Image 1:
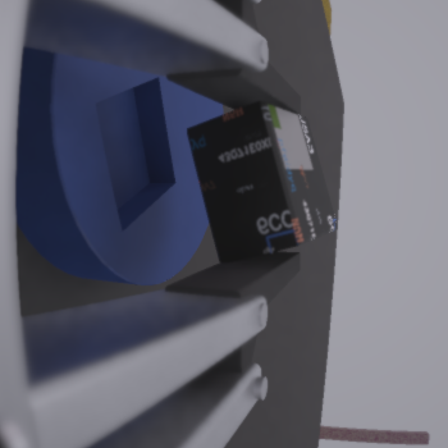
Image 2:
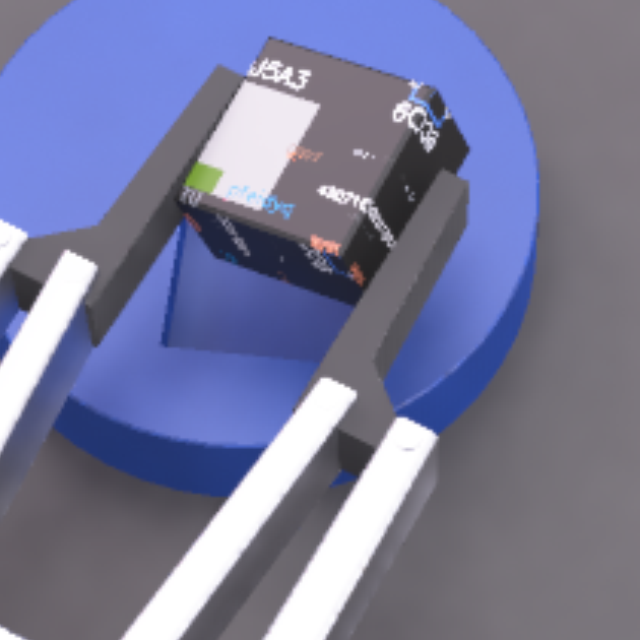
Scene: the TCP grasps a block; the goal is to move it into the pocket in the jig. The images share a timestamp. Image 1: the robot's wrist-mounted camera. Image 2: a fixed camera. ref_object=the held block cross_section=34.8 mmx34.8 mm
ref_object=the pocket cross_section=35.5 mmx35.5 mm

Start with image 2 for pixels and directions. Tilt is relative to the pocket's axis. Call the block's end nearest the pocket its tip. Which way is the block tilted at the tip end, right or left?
Right
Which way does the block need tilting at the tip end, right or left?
Left
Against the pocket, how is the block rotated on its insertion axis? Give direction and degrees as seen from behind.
Clockwise 22°
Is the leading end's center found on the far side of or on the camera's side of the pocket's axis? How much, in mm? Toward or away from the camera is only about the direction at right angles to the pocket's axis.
Camera's side, 2 mm
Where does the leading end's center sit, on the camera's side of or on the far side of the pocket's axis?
Camera's side
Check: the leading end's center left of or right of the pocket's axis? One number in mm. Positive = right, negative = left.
14
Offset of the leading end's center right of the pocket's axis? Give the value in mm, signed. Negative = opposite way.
14
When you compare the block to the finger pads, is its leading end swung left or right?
Right
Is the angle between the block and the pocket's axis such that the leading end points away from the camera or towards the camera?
Towards
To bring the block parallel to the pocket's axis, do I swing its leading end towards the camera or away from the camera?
Away
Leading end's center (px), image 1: (232,194)
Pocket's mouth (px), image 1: (140,148)
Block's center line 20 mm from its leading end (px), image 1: (297,173)
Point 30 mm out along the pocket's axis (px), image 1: (238,146)
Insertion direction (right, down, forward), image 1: [-0.96, 0.00, 0.26]
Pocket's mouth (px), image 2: (270,270)
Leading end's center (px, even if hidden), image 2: (343,206)
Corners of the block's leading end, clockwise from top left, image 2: (310,104), (466,154), (378,312), (221,257)
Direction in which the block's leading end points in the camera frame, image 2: [0.31, 0.50, 0.81]
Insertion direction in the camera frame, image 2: [0.01, 0.49, 0.87]
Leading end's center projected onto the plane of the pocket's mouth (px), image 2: (345,276)
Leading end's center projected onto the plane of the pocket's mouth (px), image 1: (149,192)
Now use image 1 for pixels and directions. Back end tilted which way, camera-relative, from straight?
Toward the camera.
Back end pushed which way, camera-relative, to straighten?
Away from the camera.
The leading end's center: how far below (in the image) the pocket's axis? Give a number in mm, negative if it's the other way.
13
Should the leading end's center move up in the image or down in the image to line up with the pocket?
Up
